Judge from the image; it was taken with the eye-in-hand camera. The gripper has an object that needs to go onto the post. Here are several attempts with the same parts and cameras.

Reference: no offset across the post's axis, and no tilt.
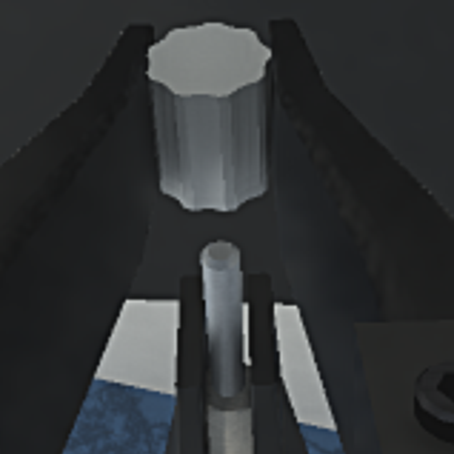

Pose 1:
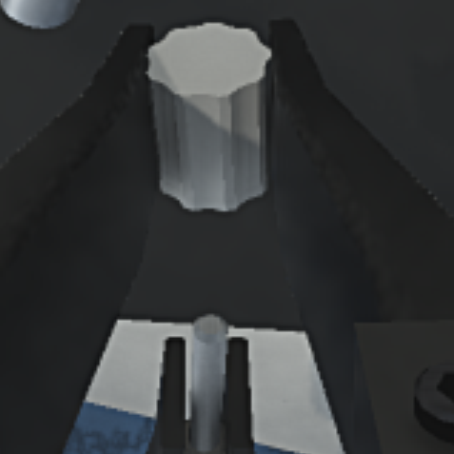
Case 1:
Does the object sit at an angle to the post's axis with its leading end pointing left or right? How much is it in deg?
right, 5°

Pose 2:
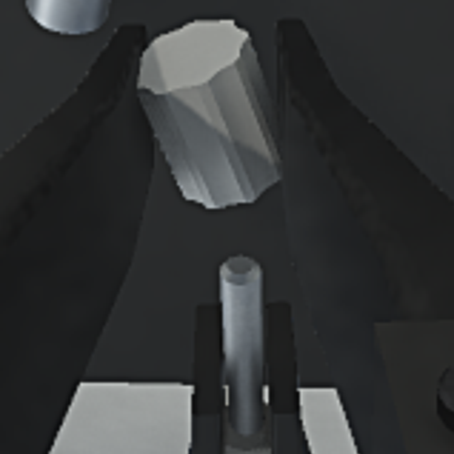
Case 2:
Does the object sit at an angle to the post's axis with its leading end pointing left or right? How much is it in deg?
right, 17°

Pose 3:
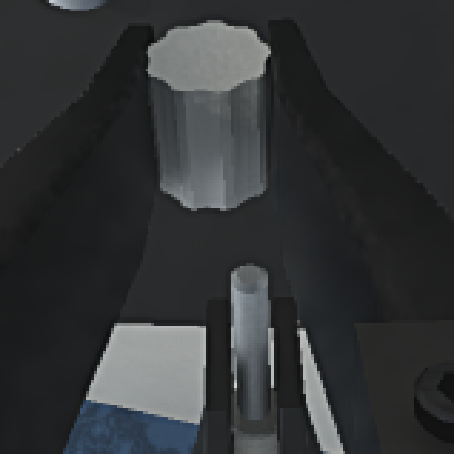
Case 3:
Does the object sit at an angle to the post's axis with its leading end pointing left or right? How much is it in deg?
0°
